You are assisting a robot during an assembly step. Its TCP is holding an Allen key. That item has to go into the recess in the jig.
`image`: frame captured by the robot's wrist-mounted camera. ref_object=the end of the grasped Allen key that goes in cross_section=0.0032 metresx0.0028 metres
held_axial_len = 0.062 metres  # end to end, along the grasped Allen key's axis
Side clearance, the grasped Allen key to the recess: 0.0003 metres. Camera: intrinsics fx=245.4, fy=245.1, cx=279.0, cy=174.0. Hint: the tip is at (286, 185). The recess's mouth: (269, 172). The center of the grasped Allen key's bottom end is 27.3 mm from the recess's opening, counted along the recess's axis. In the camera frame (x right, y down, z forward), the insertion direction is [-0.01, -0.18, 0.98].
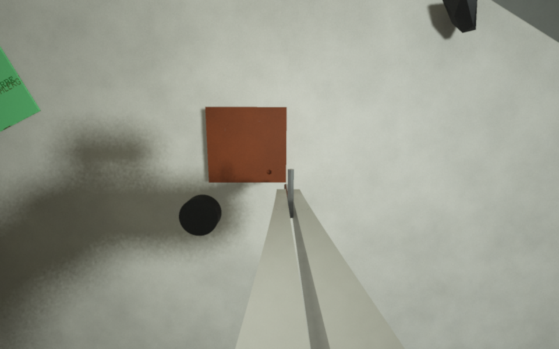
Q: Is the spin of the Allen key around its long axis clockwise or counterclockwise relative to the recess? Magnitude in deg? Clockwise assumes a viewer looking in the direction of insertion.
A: Hard to tell from this view: somewhere between 53° clockwise and 7° counterclockwise. I'd look again from closer, or from another side.

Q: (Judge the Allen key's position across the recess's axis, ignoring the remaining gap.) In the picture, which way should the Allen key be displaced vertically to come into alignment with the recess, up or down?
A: Up

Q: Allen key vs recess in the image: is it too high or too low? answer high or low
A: low
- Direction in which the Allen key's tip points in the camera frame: [-0.01, -0.17, 0.98]
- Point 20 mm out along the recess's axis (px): (268, 176)
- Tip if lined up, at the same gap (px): (267, 178)
